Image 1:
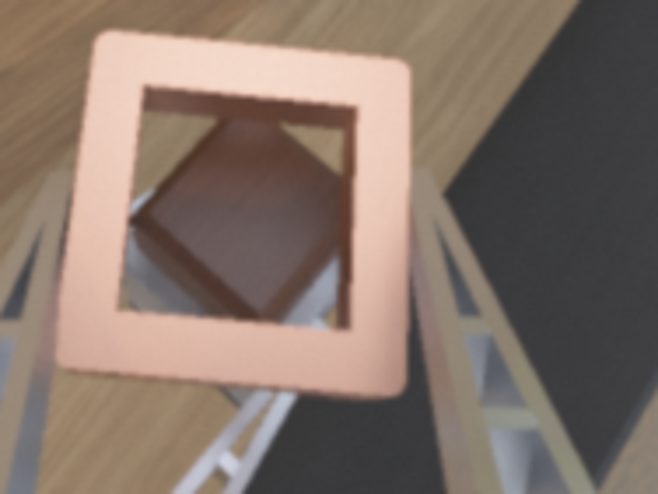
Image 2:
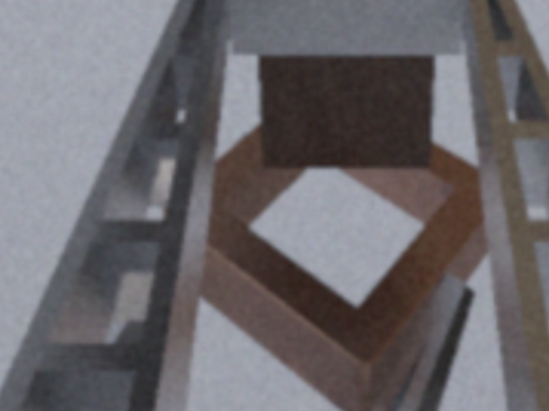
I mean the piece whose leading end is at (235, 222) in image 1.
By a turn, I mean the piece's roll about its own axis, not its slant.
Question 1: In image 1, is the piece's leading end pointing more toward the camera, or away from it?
away

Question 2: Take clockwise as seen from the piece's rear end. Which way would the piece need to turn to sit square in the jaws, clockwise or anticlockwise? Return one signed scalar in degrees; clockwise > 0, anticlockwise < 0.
-5

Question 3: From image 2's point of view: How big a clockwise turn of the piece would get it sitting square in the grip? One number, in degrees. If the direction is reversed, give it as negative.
5

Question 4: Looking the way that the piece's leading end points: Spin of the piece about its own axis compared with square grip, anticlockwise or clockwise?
clockwise
